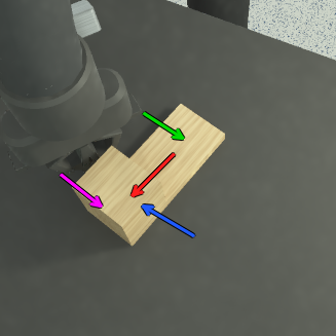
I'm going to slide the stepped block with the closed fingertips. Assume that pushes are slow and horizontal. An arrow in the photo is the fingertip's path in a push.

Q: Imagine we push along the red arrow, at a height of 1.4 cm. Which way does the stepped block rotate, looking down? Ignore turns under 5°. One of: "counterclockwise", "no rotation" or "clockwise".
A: no rotation
